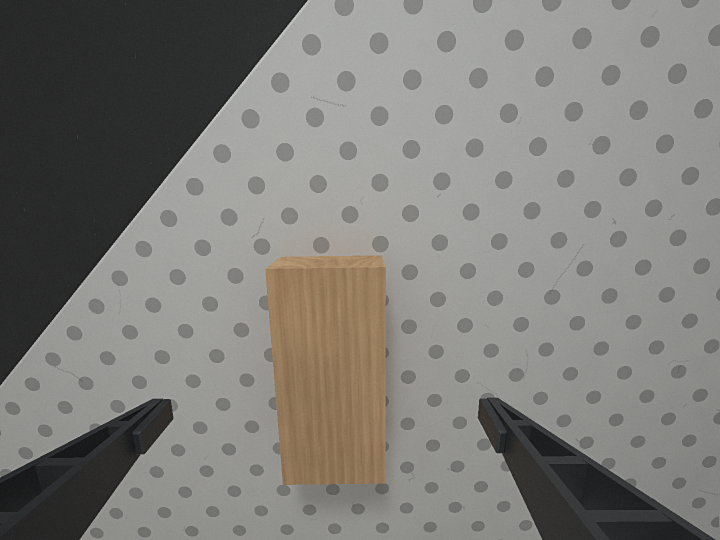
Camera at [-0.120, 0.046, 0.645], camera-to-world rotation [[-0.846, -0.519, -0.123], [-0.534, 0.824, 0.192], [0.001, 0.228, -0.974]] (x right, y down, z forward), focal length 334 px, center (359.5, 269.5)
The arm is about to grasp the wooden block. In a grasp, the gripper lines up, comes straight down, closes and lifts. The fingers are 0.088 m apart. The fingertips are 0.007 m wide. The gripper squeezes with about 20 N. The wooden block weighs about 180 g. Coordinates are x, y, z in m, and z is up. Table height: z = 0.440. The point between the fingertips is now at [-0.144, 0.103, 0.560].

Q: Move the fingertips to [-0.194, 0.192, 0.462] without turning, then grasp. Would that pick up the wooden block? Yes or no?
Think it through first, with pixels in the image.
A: Open fingertips: [268, 451] and [404, 450]
Their height above the table: 0.022 m
Way in: clear.
The fingers overlap it by 0.012 m from their tips.
Width at the pads: 0.063 m
Once gripped, the pads press on it head-on.
Weight: about 180 g
Center of mass: [332, 369], 0.055 m horizontally from the middle of where it's gripped
The pads can hold that.
Answer: Yes

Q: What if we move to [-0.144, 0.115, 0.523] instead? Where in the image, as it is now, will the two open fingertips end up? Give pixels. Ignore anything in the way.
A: [210, 373] and [428, 372]

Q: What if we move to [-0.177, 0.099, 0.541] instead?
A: [292, 408] and [540, 407]
